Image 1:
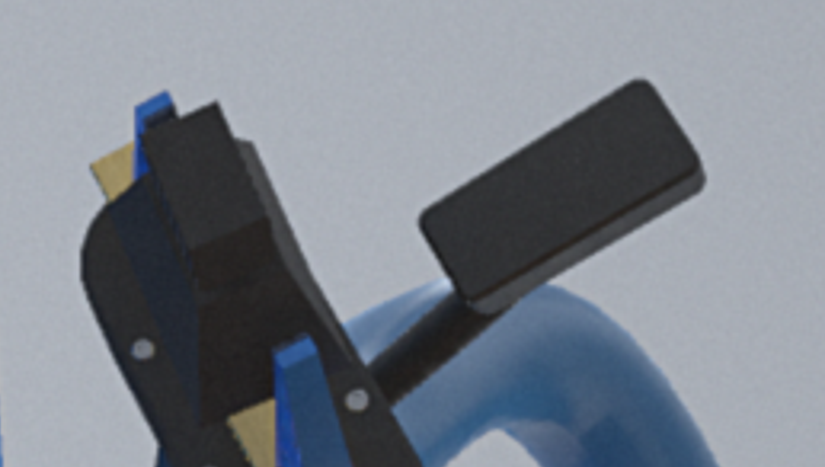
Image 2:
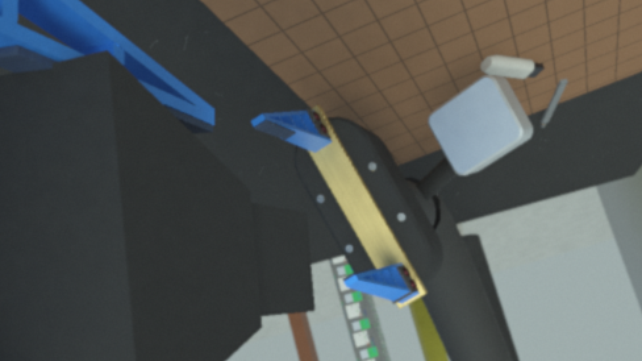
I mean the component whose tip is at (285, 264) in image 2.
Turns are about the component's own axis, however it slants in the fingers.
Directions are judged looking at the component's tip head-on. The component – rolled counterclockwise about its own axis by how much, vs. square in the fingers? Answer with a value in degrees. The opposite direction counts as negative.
-5
